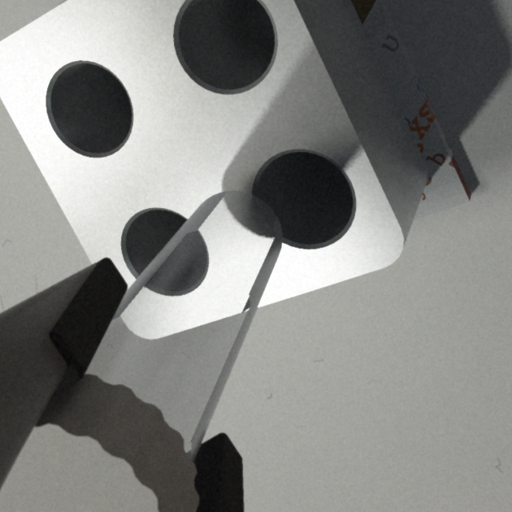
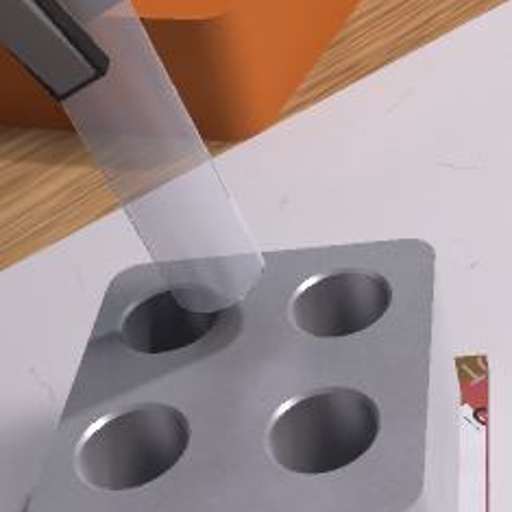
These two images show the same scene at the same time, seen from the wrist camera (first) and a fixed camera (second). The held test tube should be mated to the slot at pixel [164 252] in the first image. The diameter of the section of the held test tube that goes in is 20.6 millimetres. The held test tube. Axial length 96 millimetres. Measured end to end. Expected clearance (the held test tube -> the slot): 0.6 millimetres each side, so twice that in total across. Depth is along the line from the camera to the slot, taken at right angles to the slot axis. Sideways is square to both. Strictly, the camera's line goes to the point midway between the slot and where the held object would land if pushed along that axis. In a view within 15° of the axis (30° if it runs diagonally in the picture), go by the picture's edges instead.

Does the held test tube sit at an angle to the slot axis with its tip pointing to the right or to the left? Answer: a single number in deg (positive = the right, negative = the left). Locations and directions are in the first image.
-3
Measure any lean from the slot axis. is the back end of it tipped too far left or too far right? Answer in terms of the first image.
right
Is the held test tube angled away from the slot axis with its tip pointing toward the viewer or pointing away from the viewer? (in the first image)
away
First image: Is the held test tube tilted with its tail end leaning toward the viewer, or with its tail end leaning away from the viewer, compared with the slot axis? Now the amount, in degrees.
toward, 9°
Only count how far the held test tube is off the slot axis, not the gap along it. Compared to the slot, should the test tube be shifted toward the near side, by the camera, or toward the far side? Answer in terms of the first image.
Toward the far side, 22.7 mm.
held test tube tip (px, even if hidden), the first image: (236, 235)
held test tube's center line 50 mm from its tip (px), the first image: (175, 334)
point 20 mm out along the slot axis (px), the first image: (126, 289)
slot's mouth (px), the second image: (339, 301)
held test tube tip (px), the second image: (222, 282)
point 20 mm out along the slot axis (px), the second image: (322, 230)
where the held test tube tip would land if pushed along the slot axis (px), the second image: (230, 311)
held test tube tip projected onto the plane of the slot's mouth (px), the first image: (248, 220)
